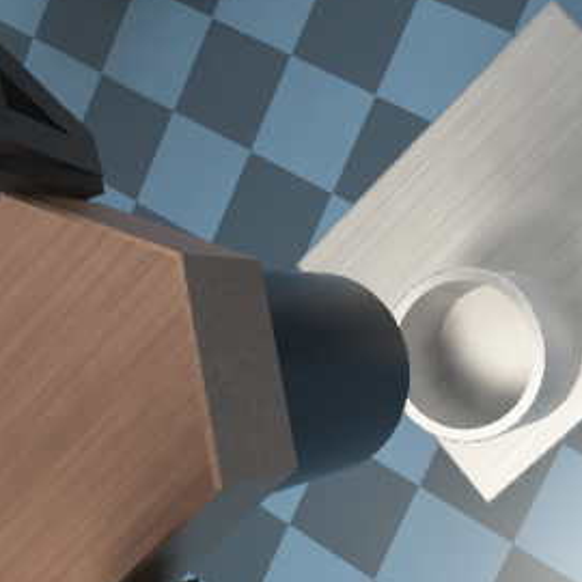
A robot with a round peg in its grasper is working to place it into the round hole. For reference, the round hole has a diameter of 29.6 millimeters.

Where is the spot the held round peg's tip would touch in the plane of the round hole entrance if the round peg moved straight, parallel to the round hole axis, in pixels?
(461, 355)
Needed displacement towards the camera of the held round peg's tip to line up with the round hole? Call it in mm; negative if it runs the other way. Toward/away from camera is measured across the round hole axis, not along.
0
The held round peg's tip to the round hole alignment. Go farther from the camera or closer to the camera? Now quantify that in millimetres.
0 mm
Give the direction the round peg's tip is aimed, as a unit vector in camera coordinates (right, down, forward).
[0.34, 0.02, 0.94]
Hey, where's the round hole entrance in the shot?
(462, 354)
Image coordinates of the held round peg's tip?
(324, 371)
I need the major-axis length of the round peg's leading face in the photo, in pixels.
171 px
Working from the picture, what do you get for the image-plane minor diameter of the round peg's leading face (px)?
150 px
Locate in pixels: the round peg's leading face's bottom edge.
(334, 457)
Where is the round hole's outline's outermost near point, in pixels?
(533, 346)
